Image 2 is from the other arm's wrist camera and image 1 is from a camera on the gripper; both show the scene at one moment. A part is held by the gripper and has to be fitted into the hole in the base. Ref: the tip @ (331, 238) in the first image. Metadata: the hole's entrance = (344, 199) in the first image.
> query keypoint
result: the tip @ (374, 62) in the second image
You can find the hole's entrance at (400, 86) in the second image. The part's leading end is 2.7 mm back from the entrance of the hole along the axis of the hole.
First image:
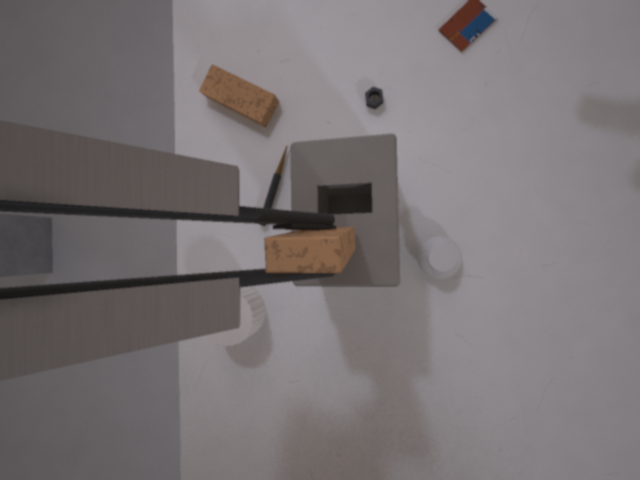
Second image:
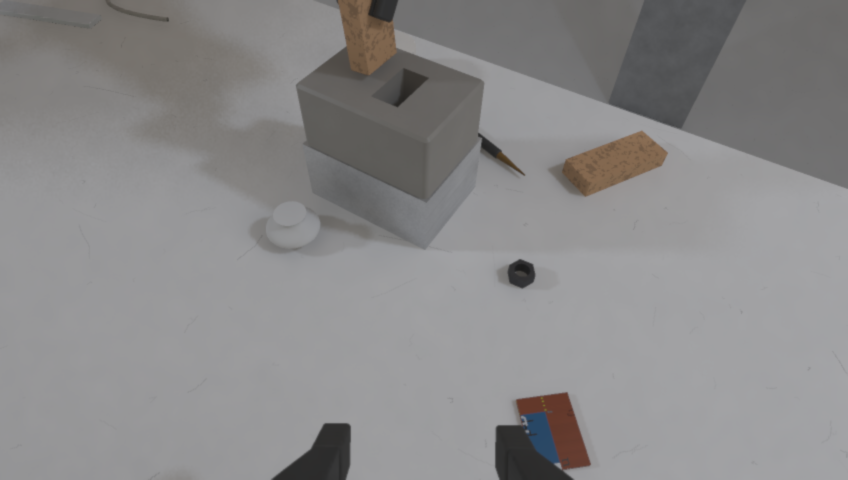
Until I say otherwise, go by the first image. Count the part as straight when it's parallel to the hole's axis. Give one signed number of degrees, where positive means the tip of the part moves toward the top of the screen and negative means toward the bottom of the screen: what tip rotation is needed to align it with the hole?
-6

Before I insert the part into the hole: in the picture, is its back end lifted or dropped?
Dropped
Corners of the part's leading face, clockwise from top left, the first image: (309, 229), (353, 228), (353, 247), (310, 247)
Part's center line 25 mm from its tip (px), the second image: (367, 13)
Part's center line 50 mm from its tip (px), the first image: (310, 250)

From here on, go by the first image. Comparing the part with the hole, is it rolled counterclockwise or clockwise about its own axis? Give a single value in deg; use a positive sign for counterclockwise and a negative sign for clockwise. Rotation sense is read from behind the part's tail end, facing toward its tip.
0
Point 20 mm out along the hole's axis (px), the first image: (339, 192)
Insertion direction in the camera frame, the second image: [-0.02, 0.62, 0.78]

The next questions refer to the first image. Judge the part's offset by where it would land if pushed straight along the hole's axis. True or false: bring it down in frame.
False

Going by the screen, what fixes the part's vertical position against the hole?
Bring it higher
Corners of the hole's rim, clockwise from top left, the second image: (370, 96), (403, 67), (429, 77), (397, 107)
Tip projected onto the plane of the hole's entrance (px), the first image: (332, 238)
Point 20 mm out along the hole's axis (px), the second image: (399, 49)

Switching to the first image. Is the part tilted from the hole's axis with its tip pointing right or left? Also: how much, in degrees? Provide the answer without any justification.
0°
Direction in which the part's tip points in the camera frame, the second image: [0.07, 0.66, 0.75]
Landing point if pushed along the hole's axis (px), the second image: (374, 67)

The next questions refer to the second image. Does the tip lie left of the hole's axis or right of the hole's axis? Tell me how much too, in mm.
Left, 12.4 mm
